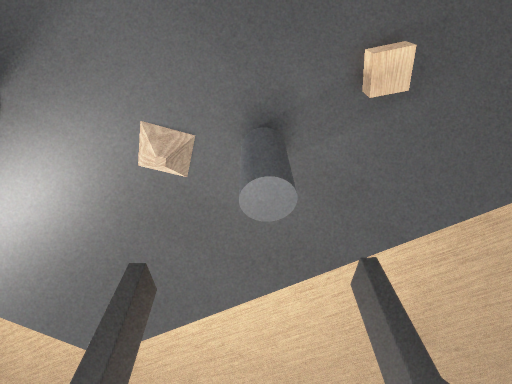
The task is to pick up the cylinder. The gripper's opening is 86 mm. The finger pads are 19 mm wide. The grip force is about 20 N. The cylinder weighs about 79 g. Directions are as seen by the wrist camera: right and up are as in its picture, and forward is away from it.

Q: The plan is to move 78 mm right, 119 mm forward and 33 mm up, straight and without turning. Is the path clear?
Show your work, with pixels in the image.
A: Path of the gripper's tip: (253, 274) to (342, 194)
Height above the table: 141 mm to 28 mm
After 88 mm, a finger hits the cylinder at (249, 205).
Answer: No.
